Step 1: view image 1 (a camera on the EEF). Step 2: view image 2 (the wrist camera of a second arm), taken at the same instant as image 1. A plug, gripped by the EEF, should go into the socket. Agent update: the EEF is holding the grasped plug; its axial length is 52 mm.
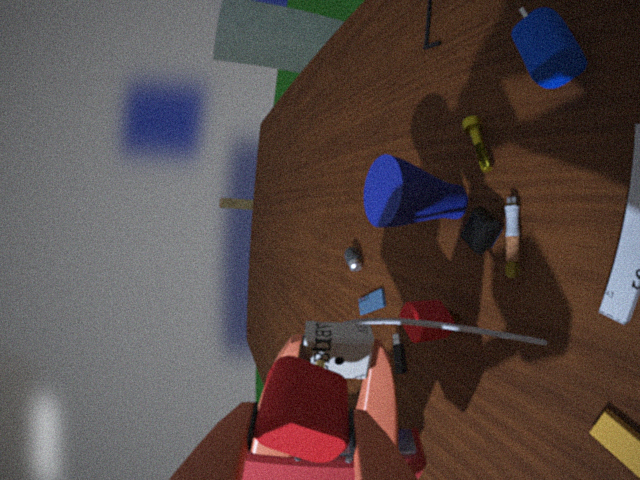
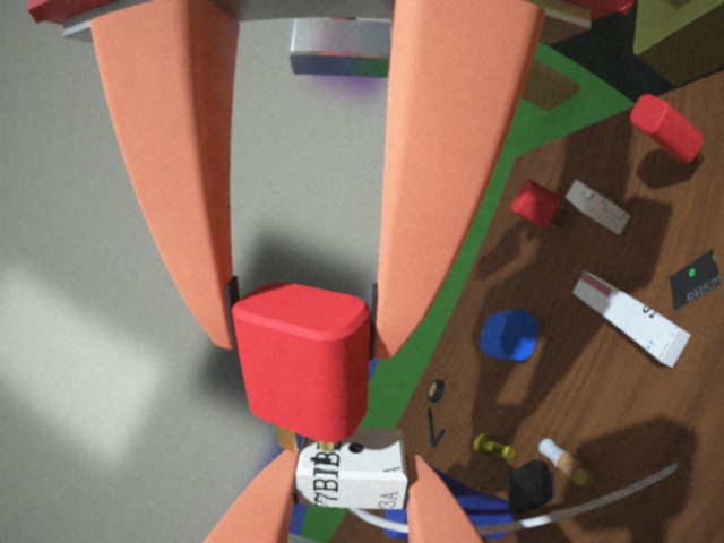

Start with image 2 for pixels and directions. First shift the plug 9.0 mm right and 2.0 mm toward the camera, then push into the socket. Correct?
No. Swing the plug's tail end 2.3 deg right and 4.1 deg away from the camera, pivoting on its leading end. Twist it 22.3 deg counterclockwise, as seen from its tail end. Then make that move, and guide it straight in.
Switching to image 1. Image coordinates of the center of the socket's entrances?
(327, 360)
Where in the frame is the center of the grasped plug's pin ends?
(309, 358)
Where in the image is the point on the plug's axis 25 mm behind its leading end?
(305, 394)
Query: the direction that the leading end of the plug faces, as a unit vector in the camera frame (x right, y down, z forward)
[0.05, -0.33, 0.94]
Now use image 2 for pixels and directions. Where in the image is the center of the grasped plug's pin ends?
(311, 441)
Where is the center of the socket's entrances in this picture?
(338, 447)
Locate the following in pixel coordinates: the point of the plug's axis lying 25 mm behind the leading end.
(305, 385)
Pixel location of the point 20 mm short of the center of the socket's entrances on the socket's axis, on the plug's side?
(339, 401)
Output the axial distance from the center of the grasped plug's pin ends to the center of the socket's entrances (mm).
0.7 mm
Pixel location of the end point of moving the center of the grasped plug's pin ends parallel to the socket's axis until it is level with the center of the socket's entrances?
(311, 443)
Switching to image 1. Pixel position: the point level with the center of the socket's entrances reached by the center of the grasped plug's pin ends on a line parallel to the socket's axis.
(309, 357)
